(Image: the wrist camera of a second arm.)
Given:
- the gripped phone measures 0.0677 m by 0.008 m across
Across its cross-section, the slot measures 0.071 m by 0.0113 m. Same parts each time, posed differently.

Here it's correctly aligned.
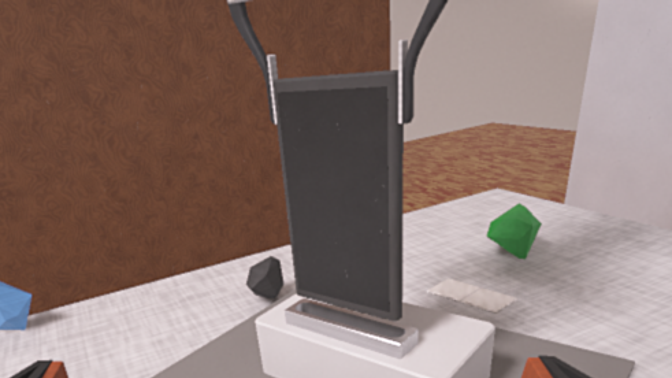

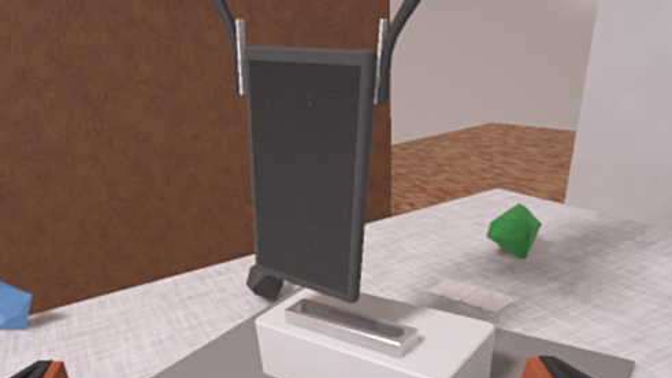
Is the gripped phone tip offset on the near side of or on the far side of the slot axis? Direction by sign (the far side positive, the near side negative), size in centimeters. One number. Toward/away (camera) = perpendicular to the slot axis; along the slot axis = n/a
0.6
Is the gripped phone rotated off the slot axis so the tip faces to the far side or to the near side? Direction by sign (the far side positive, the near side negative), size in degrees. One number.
3
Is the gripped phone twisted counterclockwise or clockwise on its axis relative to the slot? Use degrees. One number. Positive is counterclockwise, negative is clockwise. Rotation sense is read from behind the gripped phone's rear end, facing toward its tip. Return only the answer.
2
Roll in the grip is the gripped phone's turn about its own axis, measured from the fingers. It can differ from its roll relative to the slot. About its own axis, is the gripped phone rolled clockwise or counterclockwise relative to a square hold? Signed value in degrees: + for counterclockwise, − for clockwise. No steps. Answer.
-6
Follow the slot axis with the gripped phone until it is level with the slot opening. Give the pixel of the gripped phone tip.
(308, 317)

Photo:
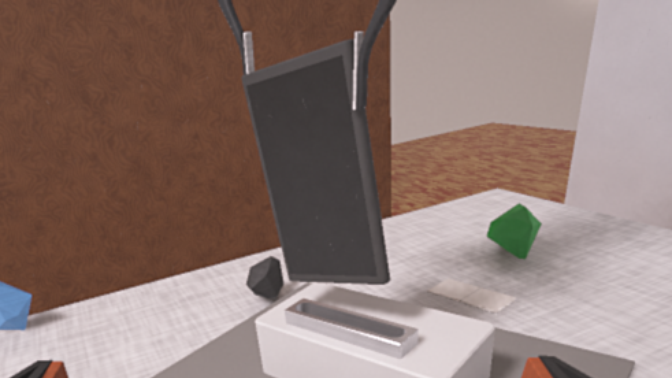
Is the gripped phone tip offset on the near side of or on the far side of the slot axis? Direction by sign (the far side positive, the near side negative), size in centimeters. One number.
1.4
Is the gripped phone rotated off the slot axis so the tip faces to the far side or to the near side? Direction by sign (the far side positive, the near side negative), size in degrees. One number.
-6
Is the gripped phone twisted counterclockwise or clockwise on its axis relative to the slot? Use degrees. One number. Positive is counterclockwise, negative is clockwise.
2
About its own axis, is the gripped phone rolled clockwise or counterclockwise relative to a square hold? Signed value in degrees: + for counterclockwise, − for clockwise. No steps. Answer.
7
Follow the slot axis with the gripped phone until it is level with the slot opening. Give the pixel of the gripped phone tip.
(338, 307)
